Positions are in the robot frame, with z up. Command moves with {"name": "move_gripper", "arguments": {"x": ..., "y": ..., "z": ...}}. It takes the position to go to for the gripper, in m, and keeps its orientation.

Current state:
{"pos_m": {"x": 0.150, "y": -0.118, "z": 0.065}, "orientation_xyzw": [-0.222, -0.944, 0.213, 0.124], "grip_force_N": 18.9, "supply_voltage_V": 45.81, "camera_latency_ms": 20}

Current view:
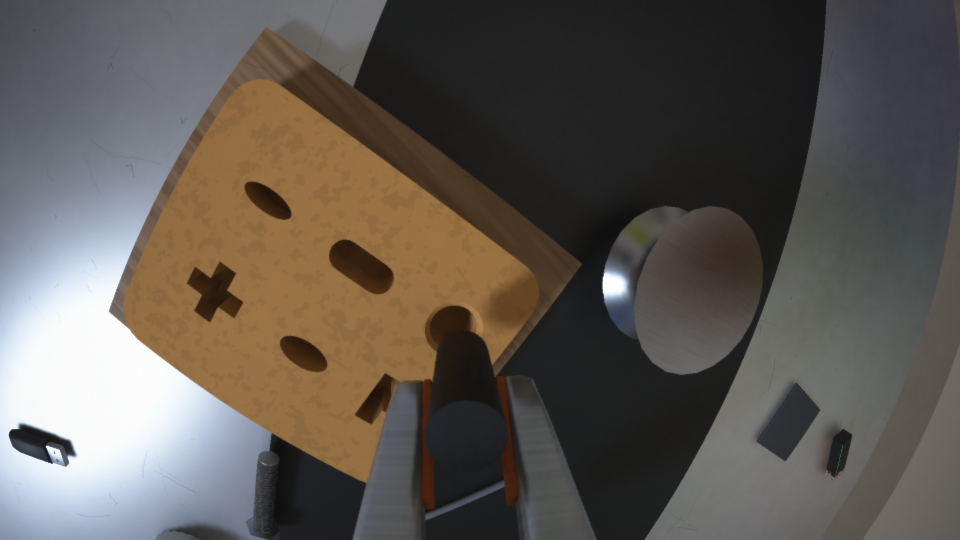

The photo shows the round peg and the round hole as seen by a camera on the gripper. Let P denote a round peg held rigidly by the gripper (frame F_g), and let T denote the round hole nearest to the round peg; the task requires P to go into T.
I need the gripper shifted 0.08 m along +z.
{"name": "move_gripper", "arguments": {"x": 0.150, "y": -0.118, "z": 0.145}}
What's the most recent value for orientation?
[-0.222, -0.944, 0.213, 0.124]
